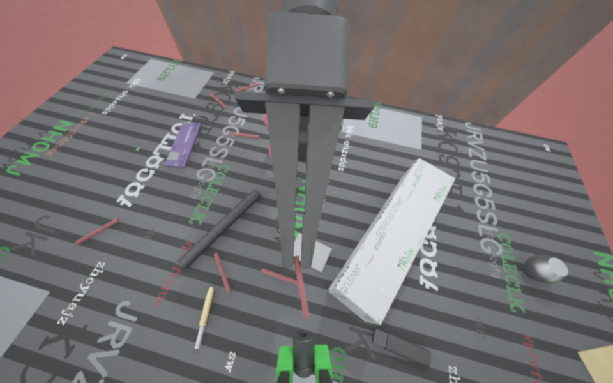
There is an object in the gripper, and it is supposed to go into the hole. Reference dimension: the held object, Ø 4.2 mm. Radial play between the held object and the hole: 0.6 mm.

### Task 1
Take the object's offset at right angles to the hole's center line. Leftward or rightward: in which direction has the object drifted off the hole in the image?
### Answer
Rightward

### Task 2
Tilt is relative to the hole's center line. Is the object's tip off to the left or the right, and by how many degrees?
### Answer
The right, 9.6°

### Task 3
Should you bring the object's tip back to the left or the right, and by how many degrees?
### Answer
The left, 9.6°

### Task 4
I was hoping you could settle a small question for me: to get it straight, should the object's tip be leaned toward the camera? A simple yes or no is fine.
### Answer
No
